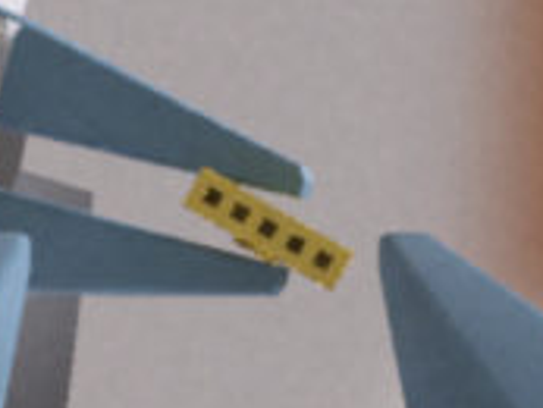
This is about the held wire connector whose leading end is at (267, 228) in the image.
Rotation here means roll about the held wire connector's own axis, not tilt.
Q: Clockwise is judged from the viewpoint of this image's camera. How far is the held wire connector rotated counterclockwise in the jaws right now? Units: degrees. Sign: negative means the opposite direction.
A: -15

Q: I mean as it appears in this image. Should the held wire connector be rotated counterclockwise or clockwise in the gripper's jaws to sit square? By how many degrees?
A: Counterclockwise, 15 deg

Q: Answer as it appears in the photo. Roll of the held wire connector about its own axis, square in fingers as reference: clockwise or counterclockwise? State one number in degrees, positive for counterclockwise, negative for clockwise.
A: -15
